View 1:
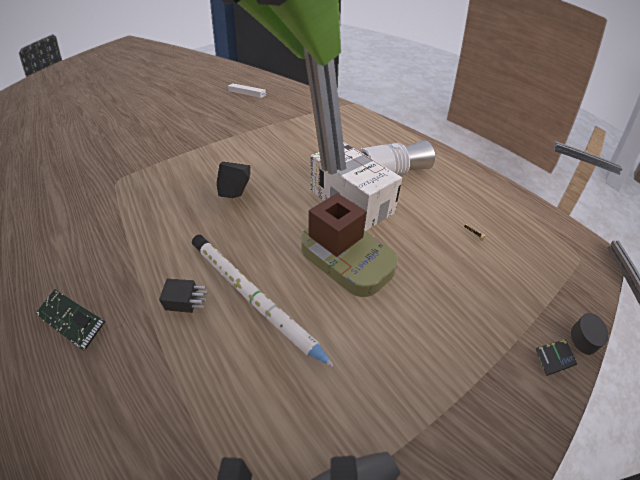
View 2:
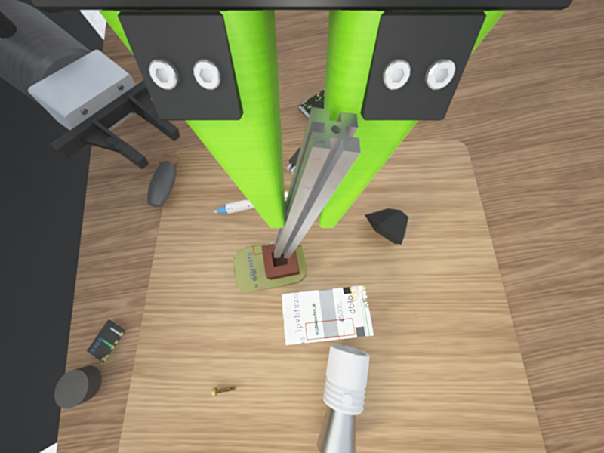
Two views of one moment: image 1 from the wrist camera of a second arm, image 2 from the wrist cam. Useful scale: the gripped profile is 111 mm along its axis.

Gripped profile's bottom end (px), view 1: (334, 169)
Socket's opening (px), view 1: (337, 210)
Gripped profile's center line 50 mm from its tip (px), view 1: (322, 81)
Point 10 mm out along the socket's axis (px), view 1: (338, 197)
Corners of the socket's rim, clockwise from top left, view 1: (324, 210), (337, 202), (351, 211), (338, 219)
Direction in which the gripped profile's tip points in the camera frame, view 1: [0.13, 0.80, 0.59]
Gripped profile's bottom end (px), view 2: (281, 250)
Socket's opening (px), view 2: (279, 258)
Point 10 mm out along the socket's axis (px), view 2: (277, 256)
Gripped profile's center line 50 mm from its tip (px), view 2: (292, 225)
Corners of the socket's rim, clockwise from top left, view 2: (271, 252), (285, 249), (288, 264), (273, 267)
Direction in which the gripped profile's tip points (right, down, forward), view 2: [-0.18, 0.32, 0.93]
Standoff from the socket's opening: 27.4 mm
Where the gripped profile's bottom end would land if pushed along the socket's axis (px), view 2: (286, 257)
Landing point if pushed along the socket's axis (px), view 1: (332, 206)
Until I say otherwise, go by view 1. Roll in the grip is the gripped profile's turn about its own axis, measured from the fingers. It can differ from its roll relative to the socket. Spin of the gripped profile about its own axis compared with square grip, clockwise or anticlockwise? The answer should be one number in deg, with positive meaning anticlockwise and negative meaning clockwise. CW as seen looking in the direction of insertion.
0
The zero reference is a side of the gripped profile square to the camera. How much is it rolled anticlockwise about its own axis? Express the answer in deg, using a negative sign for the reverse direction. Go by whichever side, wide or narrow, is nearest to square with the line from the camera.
32
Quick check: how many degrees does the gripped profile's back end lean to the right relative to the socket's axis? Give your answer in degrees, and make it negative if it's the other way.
-9
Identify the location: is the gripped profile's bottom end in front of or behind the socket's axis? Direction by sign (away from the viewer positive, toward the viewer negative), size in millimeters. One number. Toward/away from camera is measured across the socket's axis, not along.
3.6
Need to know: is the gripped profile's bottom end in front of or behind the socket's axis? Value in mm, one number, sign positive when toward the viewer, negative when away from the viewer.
-3.6
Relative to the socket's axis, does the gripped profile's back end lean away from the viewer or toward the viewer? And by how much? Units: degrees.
Away, 9°
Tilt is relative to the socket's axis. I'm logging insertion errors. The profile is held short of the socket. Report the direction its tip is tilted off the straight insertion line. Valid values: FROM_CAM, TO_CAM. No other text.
TO_CAM
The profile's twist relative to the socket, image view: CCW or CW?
CW
